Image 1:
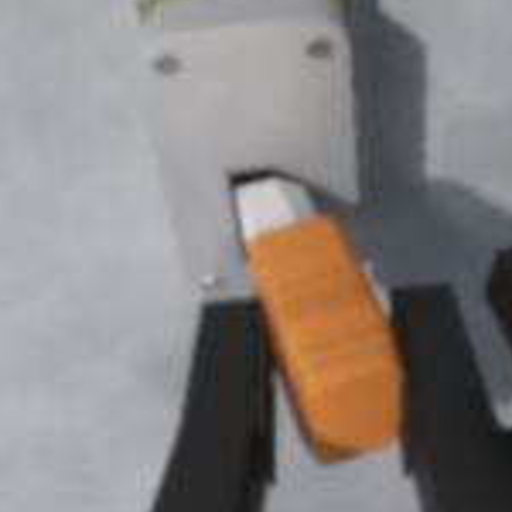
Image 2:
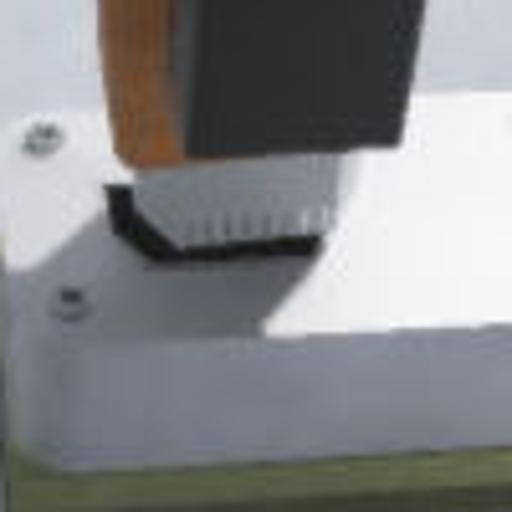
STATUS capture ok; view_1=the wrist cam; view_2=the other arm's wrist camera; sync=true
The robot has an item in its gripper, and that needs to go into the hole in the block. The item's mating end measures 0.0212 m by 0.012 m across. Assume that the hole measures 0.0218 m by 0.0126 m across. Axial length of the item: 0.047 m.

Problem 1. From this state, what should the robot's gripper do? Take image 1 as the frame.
Tilt the item's rear end 15.4 deg left and 3.6 deg to the near side, pivoting on its leading end. Move the item 0.08 cm left and 0.20 cm to the far side. Then slide it straight in.
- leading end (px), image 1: [273, 221]
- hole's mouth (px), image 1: [269, 216]
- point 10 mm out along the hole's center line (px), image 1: [269, 249]
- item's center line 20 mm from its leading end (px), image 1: [305, 296]
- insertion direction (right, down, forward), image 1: [-0.01, -0.78, 0.62]
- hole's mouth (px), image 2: [221, 219]
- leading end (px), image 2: [245, 190]
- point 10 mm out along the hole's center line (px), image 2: [227, 136]
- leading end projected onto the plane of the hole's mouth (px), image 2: [242, 224]
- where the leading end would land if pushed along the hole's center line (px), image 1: [273, 208]
